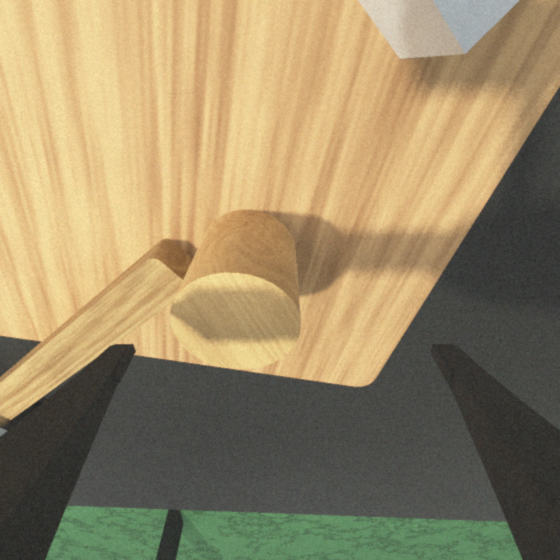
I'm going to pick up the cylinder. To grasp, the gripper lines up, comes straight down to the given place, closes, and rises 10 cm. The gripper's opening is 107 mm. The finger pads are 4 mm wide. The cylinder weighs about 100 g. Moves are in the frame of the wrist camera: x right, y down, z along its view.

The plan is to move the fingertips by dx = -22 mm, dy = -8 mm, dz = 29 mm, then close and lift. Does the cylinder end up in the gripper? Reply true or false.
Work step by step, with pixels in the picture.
Open fingertips: [116, 316] and [350, 315]
Their height above the table: 60 mm
Way in: clear.
The fingers overlap it by 5 mm from their tips.
Width at the pads: 57 mm
Once gripped, the pads press on it head-on.
Weight: about 100 g
Center of mass: [243, 284], 2 mm horizontally from the middle of where it's gripped
The pads can hold that.
Answer: true

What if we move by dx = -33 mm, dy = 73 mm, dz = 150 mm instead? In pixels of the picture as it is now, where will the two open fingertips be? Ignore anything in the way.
[179, 394] and [304, 394]

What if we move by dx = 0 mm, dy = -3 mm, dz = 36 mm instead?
[170, 323] and [393, 323]

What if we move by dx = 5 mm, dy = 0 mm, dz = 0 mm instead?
[147, 347] and [443, 347]

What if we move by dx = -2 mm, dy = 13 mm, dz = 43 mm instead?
[172, 353] and [384, 353]

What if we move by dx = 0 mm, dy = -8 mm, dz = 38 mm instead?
[172, 314] and [392, 313]

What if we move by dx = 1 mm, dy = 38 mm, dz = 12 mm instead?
[152, 435] and [418, 436]

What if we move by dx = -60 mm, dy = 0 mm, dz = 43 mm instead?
[56, 328] and [268, 328]
